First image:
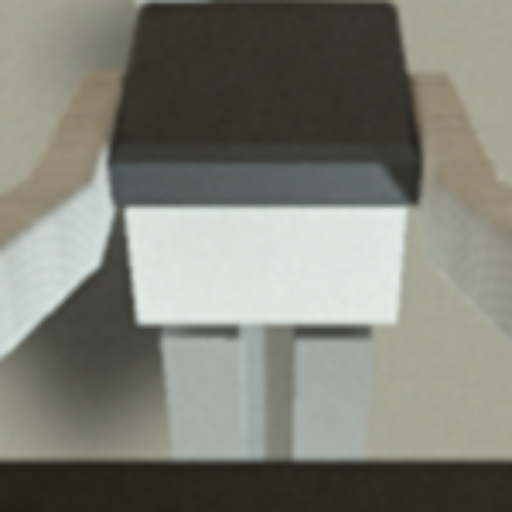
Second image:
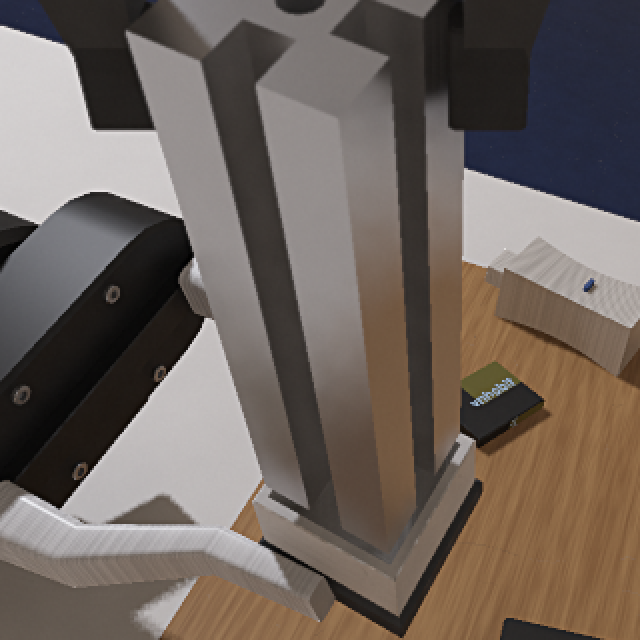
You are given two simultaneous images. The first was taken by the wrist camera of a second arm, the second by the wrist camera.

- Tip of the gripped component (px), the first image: [268, 265]
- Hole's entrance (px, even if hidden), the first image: [268, 239]
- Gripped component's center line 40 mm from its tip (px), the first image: [270, 432]
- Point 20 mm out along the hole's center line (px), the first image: [269, 331]
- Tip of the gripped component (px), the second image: [364, 458]
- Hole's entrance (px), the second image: [365, 469]
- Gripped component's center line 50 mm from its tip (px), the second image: [346, 332]
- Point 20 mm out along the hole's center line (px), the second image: [359, 426]
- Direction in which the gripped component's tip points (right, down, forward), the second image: [0.00, 0.65, 0.76]
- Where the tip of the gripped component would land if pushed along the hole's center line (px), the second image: [365, 470]
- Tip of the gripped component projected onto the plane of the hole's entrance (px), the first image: [268, 239]

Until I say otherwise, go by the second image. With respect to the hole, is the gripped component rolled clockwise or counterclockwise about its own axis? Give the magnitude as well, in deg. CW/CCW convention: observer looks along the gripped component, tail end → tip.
0°

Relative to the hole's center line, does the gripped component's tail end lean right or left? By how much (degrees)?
0°

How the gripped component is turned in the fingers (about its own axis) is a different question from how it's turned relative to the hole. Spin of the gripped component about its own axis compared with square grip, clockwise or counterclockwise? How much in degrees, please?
Clockwise, 29°

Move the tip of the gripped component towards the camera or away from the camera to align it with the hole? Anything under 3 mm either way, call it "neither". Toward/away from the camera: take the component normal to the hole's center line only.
neither

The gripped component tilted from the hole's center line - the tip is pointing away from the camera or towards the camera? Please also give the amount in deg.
0°

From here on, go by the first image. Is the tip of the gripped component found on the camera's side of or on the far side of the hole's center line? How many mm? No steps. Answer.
0.0 mm

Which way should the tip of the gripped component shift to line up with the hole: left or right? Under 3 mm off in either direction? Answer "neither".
neither

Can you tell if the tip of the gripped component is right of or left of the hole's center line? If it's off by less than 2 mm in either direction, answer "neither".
neither
